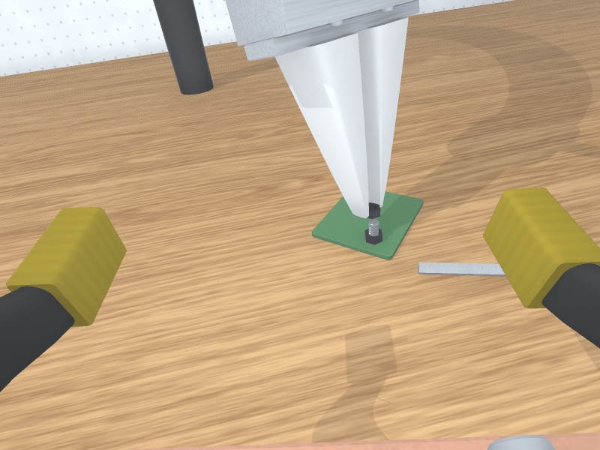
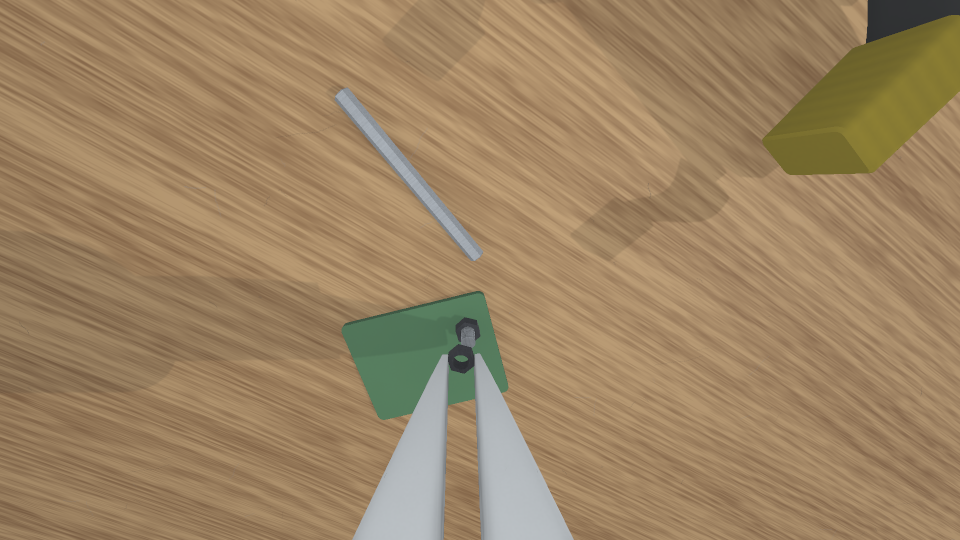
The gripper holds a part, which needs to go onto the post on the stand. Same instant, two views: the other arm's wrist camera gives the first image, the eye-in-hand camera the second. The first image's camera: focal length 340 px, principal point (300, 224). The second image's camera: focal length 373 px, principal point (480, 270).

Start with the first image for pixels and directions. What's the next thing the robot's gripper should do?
Swing the part's rear end 4° towards the camera, pivoting on its leading end. Move the part 2 mm right and 5 mm towards the camera. Then guide it straight on.
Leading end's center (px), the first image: (371, 214)
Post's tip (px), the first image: (374, 222)
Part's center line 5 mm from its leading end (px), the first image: (371, 207)
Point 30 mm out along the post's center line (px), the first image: (375, 176)
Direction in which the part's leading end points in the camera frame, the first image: [0.06, 0.84, 0.54]
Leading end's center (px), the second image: (461, 354)
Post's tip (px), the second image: (468, 343)
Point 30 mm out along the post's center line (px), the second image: (469, 391)
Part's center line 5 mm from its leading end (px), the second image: (460, 362)
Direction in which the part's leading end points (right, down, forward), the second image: [0.04, -0.36, 0.93]
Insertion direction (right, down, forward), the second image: [-0.04, -0.35, 0.94]
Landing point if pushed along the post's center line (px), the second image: (461, 352)
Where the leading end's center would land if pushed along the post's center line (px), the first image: (370, 217)
